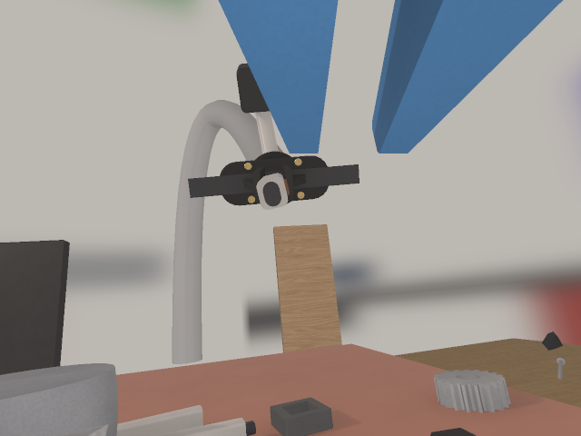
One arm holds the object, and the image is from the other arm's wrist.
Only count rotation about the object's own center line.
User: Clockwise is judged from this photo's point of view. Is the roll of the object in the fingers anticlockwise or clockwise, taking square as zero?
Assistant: Anticlockwise
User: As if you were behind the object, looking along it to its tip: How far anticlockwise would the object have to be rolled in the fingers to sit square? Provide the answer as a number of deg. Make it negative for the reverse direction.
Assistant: 8
